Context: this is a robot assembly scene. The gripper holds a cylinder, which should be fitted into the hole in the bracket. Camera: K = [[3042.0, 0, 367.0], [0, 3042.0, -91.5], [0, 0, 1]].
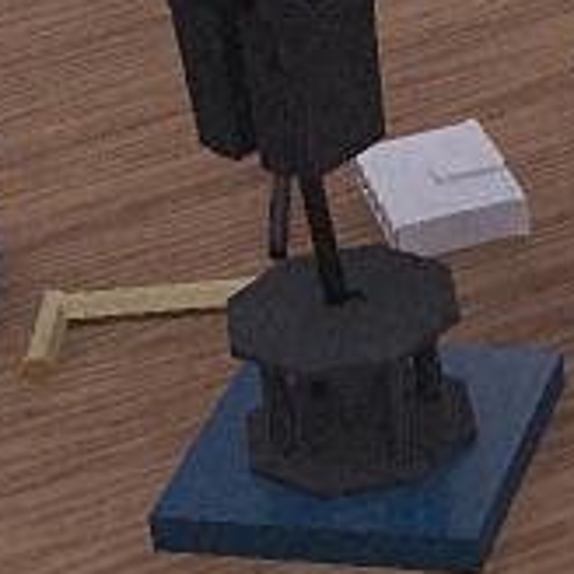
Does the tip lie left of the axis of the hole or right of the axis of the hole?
left
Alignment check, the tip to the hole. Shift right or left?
right
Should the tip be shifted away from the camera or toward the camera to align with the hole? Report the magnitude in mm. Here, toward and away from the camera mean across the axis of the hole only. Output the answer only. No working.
away, 1 mm
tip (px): [337, 301]
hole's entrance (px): [352, 298]
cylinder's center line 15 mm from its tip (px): [321, 229]
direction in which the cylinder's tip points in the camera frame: [0.19, 0.92, 0.35]
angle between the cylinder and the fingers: 4°
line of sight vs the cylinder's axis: 62°
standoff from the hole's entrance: 1 mm
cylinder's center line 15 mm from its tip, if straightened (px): [326, 230]
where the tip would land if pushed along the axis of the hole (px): [337, 304]
